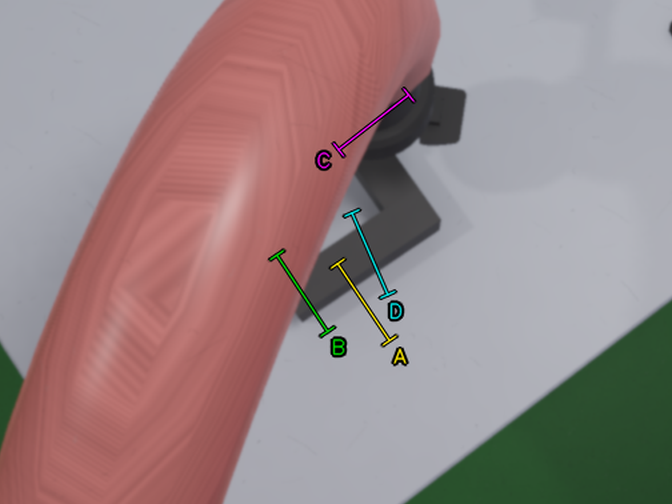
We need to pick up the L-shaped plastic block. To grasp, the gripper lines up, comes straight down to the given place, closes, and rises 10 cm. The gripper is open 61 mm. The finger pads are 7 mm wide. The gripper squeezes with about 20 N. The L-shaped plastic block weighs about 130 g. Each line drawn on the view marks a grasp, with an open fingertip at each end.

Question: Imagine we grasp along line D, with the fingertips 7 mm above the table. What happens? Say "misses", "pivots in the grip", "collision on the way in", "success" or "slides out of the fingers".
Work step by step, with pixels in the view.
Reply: Open fingertips: (352, 213) and (387, 294)
Way in: clear.
The fingers overlap it by 28 mm from their tips.
Width at the pads: 27 mm
Once gripped, the pads press on it about 10° from head-on.
Weight: about 130 g
Center of mass: (366, 231), 11 mm horizontally from the middle of where it's gripped
The pads can hold that.
Answer: success
